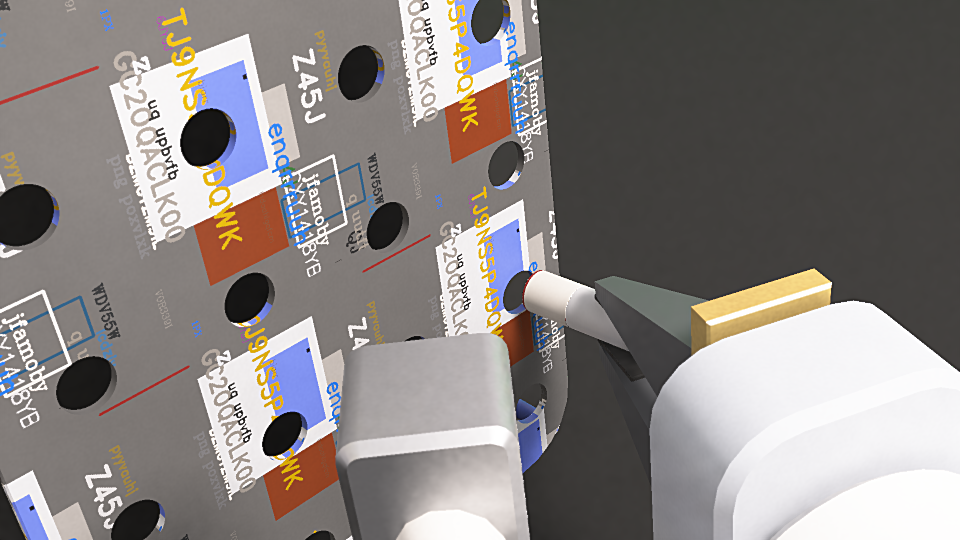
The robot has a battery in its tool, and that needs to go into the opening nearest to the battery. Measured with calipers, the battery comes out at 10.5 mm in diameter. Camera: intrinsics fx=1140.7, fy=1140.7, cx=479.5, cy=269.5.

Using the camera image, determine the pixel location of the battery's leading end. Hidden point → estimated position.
(534, 290)
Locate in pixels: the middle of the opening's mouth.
(519, 292)
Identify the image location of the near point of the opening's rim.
(506, 285)
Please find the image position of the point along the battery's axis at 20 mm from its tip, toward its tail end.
(601, 315)
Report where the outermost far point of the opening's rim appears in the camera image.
(533, 298)
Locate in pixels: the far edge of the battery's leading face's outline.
(545, 295)
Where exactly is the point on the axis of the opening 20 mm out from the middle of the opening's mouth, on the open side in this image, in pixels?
(580, 322)
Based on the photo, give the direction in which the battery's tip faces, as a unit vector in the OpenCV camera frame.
[-0.74, -0.29, 0.61]
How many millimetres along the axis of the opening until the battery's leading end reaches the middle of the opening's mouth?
2 mm
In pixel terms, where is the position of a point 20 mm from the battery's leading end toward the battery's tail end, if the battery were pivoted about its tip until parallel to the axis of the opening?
(596, 319)
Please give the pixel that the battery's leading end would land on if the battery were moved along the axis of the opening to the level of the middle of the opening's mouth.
(528, 287)
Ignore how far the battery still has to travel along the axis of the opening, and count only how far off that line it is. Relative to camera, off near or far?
Far
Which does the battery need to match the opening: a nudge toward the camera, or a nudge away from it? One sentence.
It needs a nudge toward the camera.
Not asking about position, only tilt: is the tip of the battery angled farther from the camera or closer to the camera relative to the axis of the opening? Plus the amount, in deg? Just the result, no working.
Closer, 4°
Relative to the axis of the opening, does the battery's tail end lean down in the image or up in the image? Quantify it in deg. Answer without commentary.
Up, 4°
